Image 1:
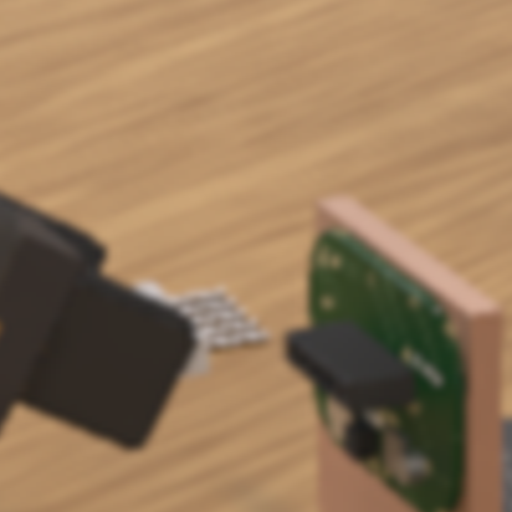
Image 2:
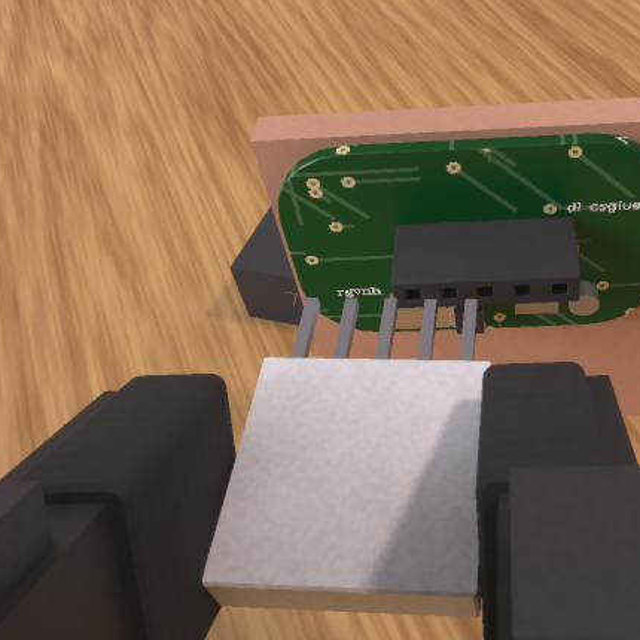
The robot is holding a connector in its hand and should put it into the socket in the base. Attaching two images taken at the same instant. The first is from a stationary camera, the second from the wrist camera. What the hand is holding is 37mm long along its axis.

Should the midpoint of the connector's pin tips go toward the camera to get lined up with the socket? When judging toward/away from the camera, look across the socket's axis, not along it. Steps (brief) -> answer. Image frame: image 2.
Image 2: leading end at (391, 302), socket at (485, 293)
Image 1: leading end at (245, 316), socket at (315, 372)
Let g be the gap along the axis, d the offset away from image 2's camera, and s the offset to the right in image 2
s ≈ -12.4 mm
In image 2 it looks 1.1 mm out along the axis: 0.73 g + 0.68 d + 0.05 s = 1.1
In image 1 it looks -10.7 mm across the axis (down is positive): 0.87 d + 0.5 s = -10.7
Solving: g = 7.2 mm, d = -5.2 mm
=> No
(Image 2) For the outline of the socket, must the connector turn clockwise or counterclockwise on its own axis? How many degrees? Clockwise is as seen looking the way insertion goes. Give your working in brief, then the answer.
Across its leading end, its midline runs from (307, 301) to (477, 303)
Matched to the socket, that would run from (307, 301) to (477, 302)
So it's rolled about 0°
=> 0 degrees
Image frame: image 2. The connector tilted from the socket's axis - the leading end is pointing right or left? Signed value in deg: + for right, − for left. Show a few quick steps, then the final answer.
Leading end at (391, 302)
30 mm back along its center line: (354, 528)
If it were straight, that would be at (369, 522)
The difference has a component of 15.7 px left
At about 9.85 px/mm, that's 15.7 / 9.85 = 1.6 mm
Its rear end leans asin(1.6 / 30) = 3° that way, so its leading end points right
=> 3
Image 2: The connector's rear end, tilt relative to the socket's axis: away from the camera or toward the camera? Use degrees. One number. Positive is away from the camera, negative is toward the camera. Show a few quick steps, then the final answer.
Leading end at (391, 302)
30 mm back along its center line: (354, 528)
If it were straight, that would be at (369, 522)
The difference has a component of 7.5 px away from the camera
At about 4.65 px/mm, that's 7.5 / 4.65 = 1.6 mm
Its rear end leans asin(1.6 / 30) = 3° that way, so its leading end points toward the camera
=> 3
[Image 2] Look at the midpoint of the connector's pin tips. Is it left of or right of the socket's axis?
Left
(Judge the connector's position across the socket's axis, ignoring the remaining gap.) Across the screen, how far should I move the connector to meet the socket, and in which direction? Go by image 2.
12.4 mm to the right
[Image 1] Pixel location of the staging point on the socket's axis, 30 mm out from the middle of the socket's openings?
(141, 399)
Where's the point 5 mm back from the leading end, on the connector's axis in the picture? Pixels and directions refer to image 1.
(216, 321)
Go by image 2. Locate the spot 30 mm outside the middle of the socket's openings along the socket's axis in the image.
(487, 488)
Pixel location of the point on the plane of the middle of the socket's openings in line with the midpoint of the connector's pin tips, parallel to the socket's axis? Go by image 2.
(395, 262)
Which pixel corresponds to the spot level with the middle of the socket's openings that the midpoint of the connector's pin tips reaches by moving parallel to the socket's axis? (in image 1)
(286, 309)
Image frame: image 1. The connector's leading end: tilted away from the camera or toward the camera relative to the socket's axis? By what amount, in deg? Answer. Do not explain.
Toward, 4 degrees
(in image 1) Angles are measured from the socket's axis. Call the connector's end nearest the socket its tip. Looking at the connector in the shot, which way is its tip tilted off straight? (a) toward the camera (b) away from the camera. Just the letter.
a
